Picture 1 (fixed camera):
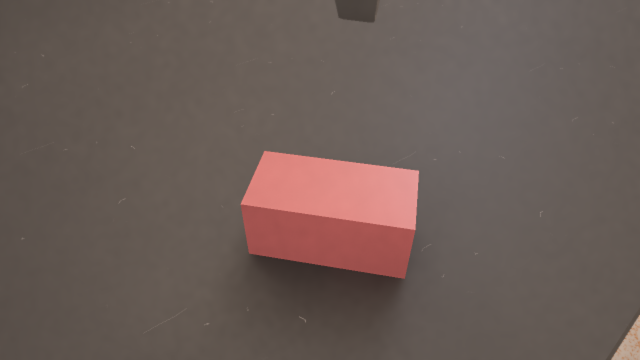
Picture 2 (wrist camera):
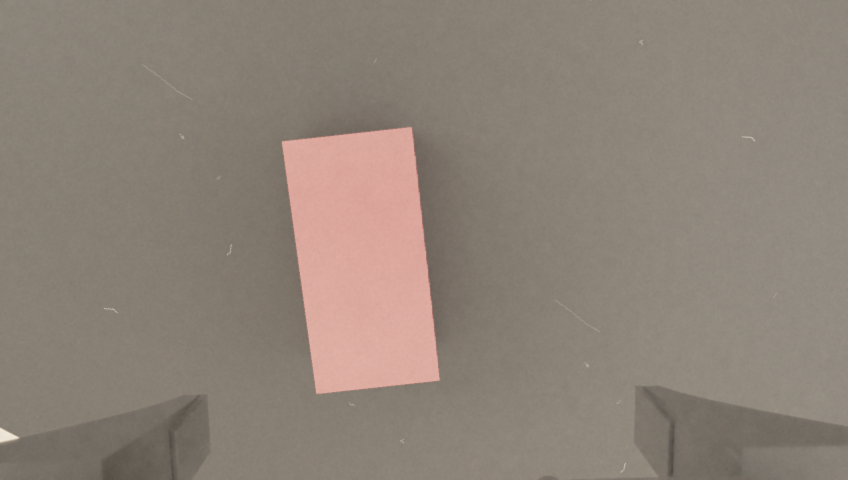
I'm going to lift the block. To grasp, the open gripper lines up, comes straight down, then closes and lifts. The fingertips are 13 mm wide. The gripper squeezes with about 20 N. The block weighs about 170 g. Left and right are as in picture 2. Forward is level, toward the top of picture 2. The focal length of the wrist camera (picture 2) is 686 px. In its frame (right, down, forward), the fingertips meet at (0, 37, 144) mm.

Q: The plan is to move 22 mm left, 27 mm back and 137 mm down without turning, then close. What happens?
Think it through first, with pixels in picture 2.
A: Open fingertips: (257, 352) and (473, 348)
Their height above the table: 18 mm
Way in: clear.
The fingers overlap it by 26 mm from their tips.
Width at the pads: 46 mm
Once gripped, the pads press on it head-on.
Weight: about 170 g
Center of mass: (367, 254), 43 mm horizontally from the middle of where it's gripped
The pads can hold that.
Answer: It's held firmly, and lifts cleanly.

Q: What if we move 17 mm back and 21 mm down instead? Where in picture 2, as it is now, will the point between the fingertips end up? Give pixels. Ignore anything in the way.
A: (421, 452)

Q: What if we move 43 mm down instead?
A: (421, 356)

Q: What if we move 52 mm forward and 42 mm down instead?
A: (421, 162)
